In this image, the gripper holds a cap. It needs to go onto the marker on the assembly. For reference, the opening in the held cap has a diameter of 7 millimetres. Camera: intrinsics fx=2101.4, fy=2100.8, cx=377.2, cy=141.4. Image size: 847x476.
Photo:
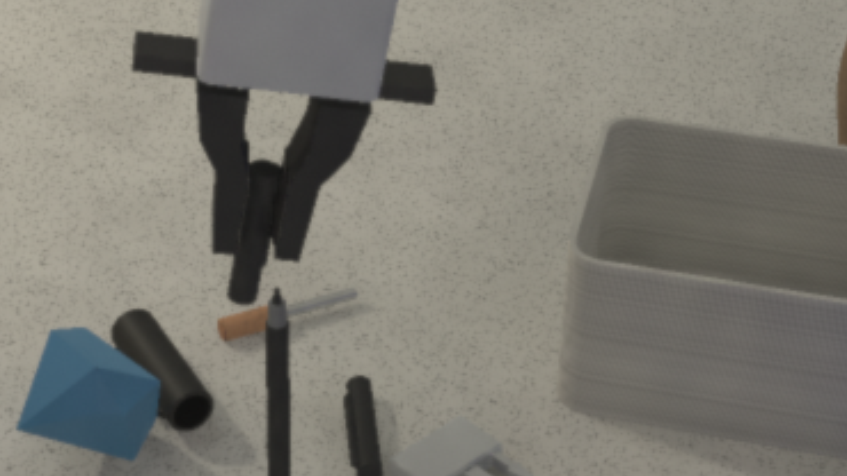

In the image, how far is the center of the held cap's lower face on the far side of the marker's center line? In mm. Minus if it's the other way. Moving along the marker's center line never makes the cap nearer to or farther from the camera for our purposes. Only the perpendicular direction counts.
-6
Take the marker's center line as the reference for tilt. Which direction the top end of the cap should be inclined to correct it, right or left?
It should be inclined to the left.
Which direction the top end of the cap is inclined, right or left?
It is inclined to the right.
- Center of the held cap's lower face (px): [242, 296]
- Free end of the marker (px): [276, 289]
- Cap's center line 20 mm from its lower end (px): [251, 244]
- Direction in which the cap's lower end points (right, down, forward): [-0.17, 0.83, 0.53]
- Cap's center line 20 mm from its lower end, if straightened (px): [240, 243]
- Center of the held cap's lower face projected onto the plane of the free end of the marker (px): [242, 301]
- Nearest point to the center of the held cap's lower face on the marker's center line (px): [276, 283]
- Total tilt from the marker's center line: 9.1 deg
